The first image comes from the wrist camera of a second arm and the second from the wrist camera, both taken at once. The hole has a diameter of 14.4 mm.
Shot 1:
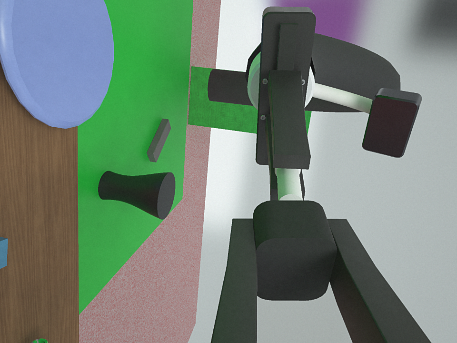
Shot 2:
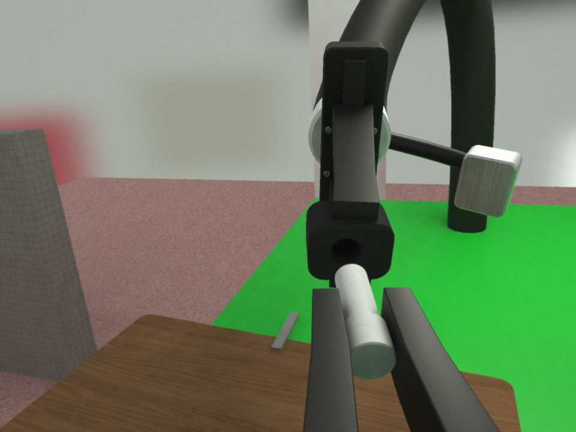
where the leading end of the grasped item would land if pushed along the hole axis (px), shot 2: (344, 244)

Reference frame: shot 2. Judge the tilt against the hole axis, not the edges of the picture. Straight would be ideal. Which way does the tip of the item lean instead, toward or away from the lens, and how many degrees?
Away from the lens, 4.5°

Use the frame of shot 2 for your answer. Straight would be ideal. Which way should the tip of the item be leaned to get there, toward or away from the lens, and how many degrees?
Toward the lens, 4.5°
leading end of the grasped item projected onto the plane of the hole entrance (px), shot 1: (297, 235)
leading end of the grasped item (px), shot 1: (290, 203)
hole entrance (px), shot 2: (346, 253)
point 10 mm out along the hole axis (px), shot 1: (285, 219)

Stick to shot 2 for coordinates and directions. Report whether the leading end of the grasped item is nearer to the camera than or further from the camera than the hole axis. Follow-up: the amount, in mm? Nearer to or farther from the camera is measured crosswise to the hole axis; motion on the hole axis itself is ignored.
nearer, 5.1 mm
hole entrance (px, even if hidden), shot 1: (287, 233)
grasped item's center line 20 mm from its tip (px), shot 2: (358, 308)
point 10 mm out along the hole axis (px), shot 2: (349, 266)
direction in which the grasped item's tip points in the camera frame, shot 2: [0.00, -0.44, 0.90]
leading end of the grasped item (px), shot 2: (350, 277)
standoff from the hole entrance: 23.7 mm
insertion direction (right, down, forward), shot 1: [-0.01, 0.57, -0.82]
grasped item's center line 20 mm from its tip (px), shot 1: (288, 181)
